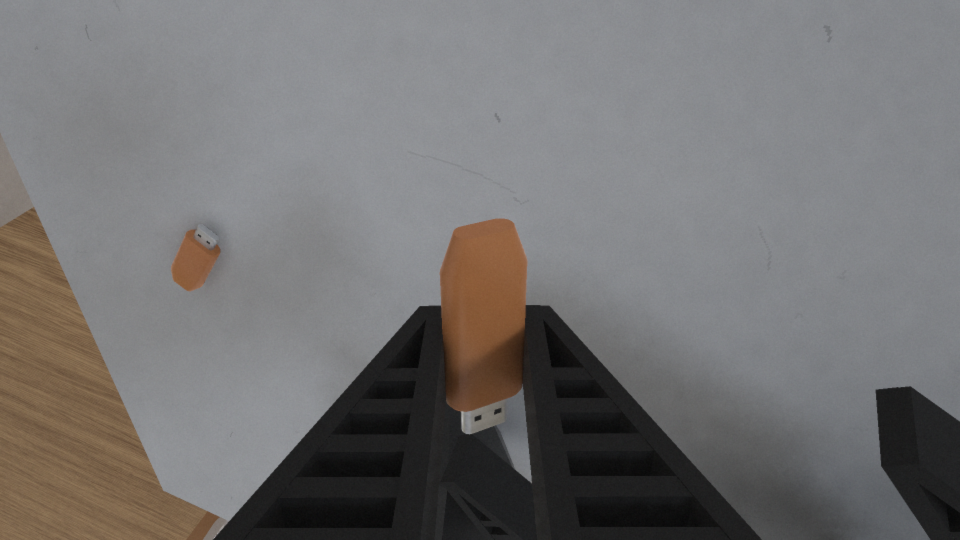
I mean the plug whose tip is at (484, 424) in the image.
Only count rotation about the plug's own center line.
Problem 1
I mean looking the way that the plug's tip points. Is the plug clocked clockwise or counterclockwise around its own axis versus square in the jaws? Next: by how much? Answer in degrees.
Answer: 25.9° counterclockwise
